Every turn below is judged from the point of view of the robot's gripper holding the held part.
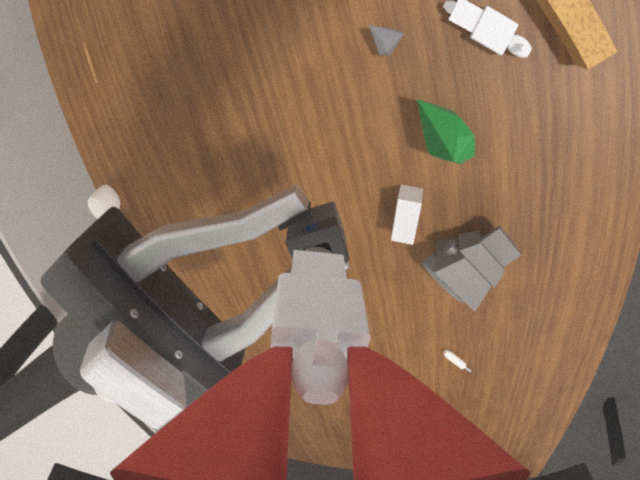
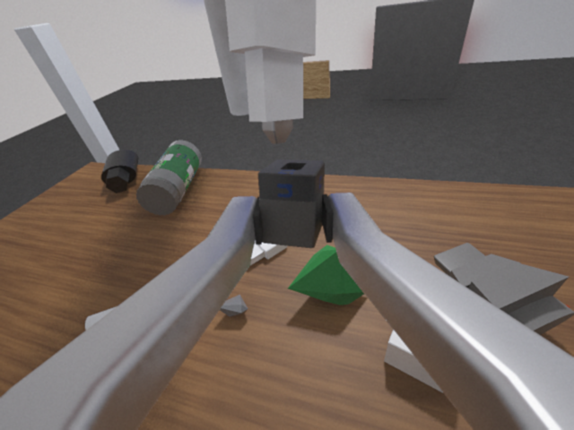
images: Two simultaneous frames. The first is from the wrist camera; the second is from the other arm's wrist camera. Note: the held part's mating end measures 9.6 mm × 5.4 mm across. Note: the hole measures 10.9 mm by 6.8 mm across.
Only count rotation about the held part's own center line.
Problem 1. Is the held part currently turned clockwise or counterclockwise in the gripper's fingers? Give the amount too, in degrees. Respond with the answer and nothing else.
Clockwise, 8°
